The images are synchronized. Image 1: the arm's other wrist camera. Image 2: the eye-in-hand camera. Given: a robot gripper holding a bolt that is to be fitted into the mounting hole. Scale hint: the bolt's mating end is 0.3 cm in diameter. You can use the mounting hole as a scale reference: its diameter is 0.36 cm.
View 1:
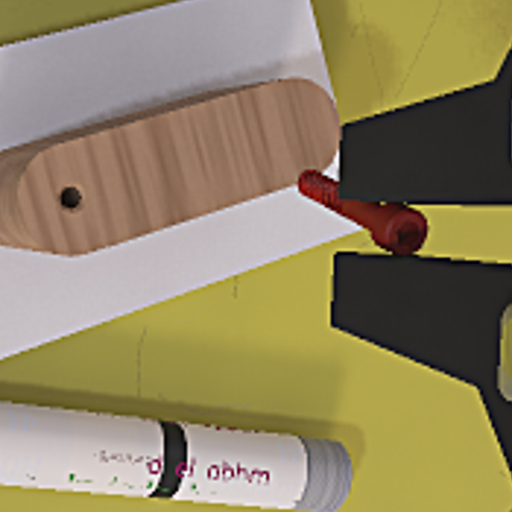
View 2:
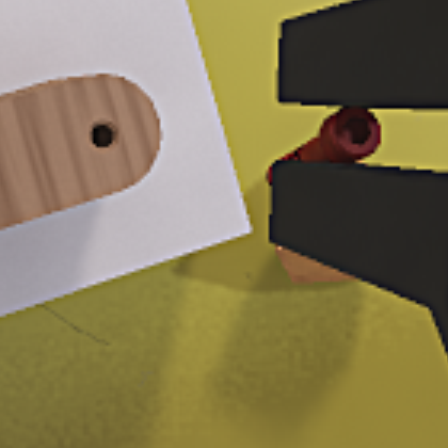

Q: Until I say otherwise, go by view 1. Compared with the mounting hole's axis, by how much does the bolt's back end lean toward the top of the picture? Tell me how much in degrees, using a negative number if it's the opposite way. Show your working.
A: Tip at (309, 182)
10 mm back along its center line: (356, 207)
If it were straight, that would be at (359, 181)
The difference has a component of 25.1 px toward the bottom of the picture
At about 10.2 px/mm, that's 25.1 / 10.2 = 2.5 mm
Its back end leans asin(2.5 / 10) = 14° that way, so its tip points toward the top of the picture
Final answer: -14
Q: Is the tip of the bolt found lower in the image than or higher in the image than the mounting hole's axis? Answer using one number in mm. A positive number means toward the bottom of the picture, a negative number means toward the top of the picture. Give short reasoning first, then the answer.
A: Tip at (309, 182), mounting hole at (72, 197)
Gap along the axis ≈ 79.9 mm
Pushed straight in, it lands at (67, 183)
Its miss has a component of 13.7 px toward the top of the picture
Scale that way ≈ 6.16 px/mm
Offset = 13.7 / 6.16 = 2.2 mm
Final answer: -2.2
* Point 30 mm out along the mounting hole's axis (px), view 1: (140, 199)
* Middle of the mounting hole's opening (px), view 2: (103, 136)
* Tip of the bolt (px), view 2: (280, 176)
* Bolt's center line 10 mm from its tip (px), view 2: (316, 155)
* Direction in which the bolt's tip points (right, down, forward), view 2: [-0.25, 0.23, 0.94]
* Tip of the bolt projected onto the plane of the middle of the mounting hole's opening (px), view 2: (108, 150)
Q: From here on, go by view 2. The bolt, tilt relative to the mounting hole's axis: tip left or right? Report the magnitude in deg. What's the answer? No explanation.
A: Left, 1 degree
